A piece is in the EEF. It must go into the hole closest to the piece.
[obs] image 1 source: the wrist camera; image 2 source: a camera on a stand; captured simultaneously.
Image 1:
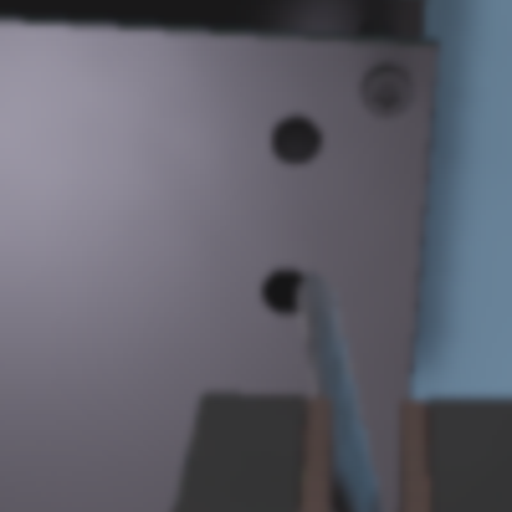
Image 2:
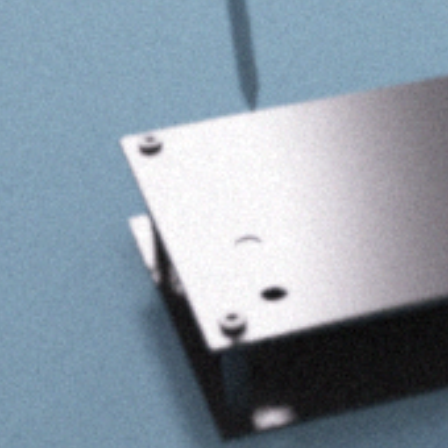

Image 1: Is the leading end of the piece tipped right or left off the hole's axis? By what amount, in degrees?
Left, 3°
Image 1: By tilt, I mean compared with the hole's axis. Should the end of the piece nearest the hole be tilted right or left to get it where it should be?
right
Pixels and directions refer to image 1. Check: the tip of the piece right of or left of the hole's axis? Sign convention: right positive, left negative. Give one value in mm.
1
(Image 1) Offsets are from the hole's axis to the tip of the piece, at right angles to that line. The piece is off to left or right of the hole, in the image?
Right
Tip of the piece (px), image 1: (311, 274)
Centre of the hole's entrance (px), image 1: (296, 140)
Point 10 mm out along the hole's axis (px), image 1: (297, 170)
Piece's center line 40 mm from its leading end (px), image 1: (352, 479)
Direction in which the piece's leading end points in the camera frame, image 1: [-0.10, -0.23, 0.97]
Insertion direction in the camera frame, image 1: [-0.04, -0.23, 0.97]
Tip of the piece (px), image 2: (253, 113)
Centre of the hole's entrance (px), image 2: (273, 293)
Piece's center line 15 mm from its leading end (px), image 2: (241, 36)
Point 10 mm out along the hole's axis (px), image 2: (270, 249)
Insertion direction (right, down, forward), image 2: [0.05, 0.80, 0.59]
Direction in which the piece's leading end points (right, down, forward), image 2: [0.10, 0.79, 0.61]
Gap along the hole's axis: 38 mm
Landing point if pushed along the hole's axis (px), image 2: (269, 295)
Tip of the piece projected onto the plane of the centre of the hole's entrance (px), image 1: (304, 140)
